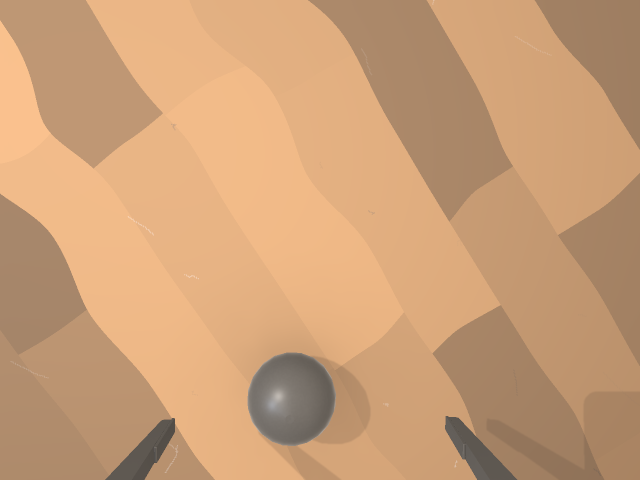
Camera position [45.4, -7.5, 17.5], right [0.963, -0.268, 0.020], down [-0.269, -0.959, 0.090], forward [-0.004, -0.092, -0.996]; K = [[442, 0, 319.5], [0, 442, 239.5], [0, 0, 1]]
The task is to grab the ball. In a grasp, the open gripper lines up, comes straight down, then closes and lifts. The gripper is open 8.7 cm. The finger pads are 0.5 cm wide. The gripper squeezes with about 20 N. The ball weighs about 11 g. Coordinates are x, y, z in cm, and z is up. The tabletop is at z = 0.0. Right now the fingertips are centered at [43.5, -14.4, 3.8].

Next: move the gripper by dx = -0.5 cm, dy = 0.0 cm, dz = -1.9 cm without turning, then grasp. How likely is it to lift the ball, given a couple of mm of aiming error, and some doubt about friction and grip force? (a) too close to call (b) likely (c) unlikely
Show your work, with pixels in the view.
Open fingertips: [177, 401] and [416, 399]
Their height above the table: 1.9 cm
Way in: clear.
The fingers overlap it by 1.3 cm from their tips.
Width at the pads: 3.1 cm
Once gripped, the pads press on it about 10° from head-on.
Weight: about 11 g
Center of mass: [291, 397], 0.0 cm horizontally from the middle of where it's gripped
The pads can hold that.
Answer: b

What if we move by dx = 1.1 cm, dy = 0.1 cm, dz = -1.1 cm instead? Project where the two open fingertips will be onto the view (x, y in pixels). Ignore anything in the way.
[214, 396] and [464, 395]
